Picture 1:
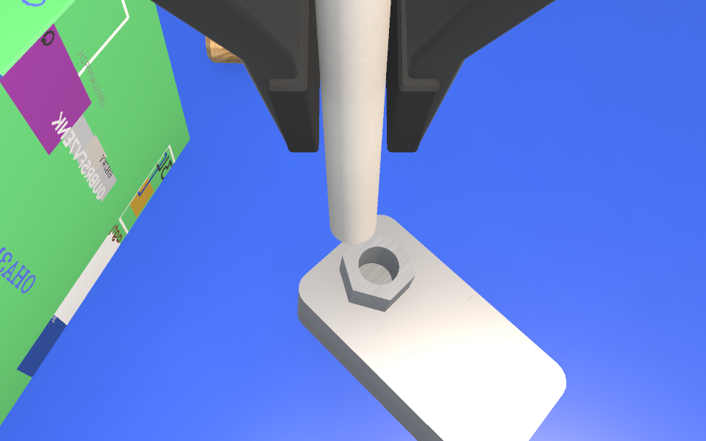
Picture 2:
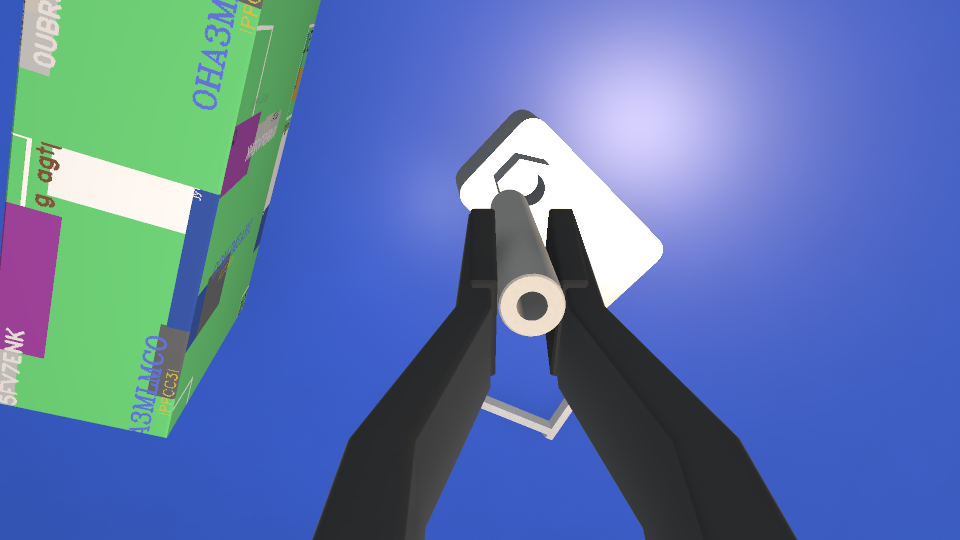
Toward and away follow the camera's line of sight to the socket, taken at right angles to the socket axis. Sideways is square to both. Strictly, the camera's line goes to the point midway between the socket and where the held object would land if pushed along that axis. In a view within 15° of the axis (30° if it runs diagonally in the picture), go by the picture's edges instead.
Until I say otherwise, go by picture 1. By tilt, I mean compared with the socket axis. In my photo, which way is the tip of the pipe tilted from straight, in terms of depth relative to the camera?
Toward the camera

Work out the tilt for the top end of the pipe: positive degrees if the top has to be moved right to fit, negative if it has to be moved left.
+7°

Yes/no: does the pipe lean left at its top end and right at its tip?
yes

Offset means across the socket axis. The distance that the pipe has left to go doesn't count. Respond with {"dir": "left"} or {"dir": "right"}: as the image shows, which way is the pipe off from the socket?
{"dir": "left"}

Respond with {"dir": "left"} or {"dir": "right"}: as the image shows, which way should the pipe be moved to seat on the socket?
{"dir": "right"}
